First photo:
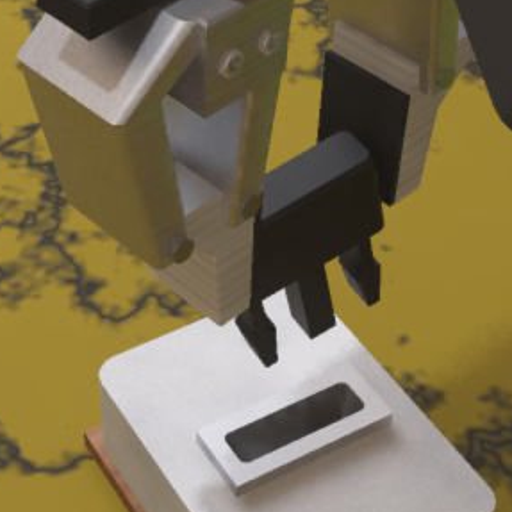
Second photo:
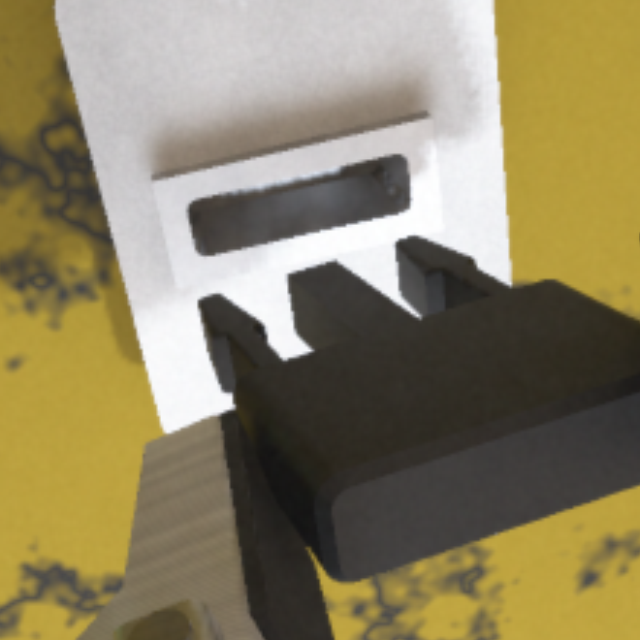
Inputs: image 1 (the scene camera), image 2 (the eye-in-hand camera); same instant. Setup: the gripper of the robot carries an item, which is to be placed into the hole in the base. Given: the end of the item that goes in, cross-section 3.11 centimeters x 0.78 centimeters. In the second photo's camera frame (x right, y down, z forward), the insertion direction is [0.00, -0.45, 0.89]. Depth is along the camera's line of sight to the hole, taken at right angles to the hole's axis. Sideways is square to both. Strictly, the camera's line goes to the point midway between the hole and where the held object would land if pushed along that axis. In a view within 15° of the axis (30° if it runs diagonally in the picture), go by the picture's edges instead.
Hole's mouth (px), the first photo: [295, 421]
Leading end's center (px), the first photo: [313, 321]
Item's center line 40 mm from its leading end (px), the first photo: [286, 198]
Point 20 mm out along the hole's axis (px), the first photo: [300, 362]
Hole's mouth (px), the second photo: [299, 206]
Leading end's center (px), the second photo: [313, 295]
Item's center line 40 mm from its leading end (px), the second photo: [506, 454]
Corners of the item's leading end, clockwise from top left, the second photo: [196, 299], [418, 233], [423, 292], [208, 358]
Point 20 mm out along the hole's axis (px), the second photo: [322, 254]
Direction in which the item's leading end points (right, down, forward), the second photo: [-0.23, -0.39, 0.89]
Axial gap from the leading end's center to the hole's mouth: 30.1 mm
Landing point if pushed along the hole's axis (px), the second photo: [280, 216]
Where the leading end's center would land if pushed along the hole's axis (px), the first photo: [304, 413]

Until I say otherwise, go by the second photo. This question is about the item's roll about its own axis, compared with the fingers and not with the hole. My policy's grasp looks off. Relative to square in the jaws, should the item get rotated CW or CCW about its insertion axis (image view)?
CCW

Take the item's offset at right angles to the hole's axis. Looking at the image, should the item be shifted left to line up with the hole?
No

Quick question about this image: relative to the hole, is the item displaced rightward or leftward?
It's displaced leftward.

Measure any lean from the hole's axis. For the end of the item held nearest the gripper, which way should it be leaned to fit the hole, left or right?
left

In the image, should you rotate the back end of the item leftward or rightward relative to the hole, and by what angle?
Leftward, 13°

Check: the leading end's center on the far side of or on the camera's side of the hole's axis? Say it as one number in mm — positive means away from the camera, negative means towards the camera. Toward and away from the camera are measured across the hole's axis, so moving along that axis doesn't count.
0.1

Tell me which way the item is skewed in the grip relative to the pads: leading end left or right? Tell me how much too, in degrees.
Left, 13°

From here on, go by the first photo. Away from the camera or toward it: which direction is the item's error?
Away from the camera.

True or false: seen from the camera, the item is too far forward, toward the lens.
False
